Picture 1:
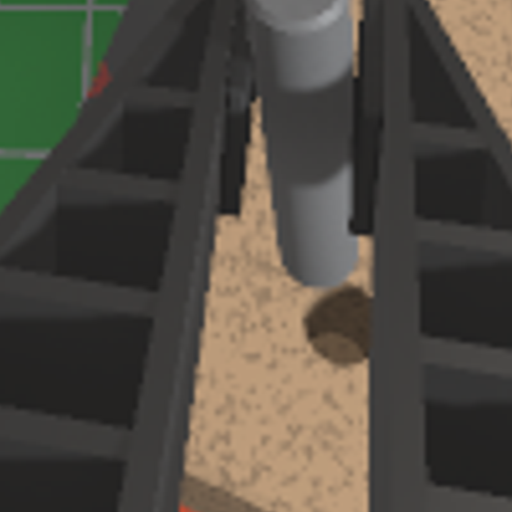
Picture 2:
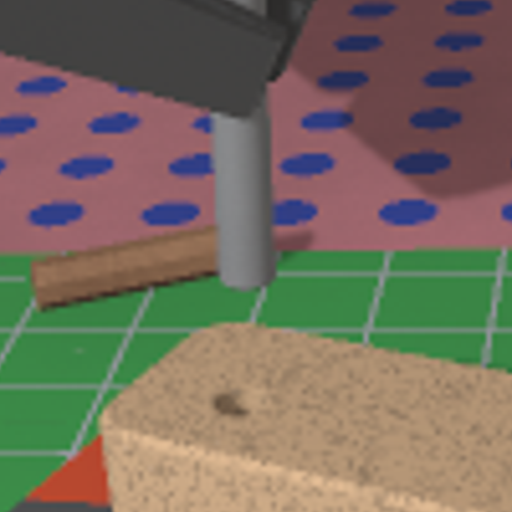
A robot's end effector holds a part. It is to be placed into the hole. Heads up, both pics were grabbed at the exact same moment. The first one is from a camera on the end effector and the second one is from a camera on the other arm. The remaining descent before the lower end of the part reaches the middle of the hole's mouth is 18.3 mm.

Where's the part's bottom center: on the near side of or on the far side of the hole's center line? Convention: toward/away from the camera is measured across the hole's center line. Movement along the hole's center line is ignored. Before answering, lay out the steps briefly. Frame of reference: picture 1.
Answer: Picture 1: bottom at (318, 249), hole at (342, 322)
Picture 2: bottom at (247, 281), hole at (242, 401)
Let g be the gap along the axis, d the offset away from picture 1's camera, and s the offset to the right in picture 1
s ≈ -3.6 mm
In picture 1 it looks 5.9 mm out along the axis: 0.27 g + 0.96 d + 0.04 s = 5.9
In picture 2 it looks 17.3 mm out along the axis: 0.87 g - 0.21 d - 0.44 s = 17.3
Solving: g = 18.3 mm, d = 1.1 mm
Final answer: Far side
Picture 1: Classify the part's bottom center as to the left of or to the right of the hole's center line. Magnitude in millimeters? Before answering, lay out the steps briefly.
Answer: Bottom at (318, 249), hole at (342, 322)
Gap along the axis ≈ 18.3 mm
Pushed straight in, it lands at (312, 302)
Its miss has a component of 33.0 px left
Scale that way ≈ 9.16 px/mm
Offset = 33.0 / 9.16 = 3.6 mm
Final answer: 3.6 mm left
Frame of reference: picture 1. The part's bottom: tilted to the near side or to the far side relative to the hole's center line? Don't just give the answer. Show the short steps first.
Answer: If it were straight, the part would be seen about 18° from end-on
It's seen about 20° from end-on
Its top leans 20 - 18 = 2° to the far side, so its bottom points to the near side
Final answer: Near side
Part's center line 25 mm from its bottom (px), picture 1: (309, 146)
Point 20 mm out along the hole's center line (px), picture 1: (352, 265)
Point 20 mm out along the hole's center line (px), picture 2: (228, 280)
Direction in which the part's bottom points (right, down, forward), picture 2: [0.04, 0.92, 0.40]
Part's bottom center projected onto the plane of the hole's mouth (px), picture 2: (259, 391)
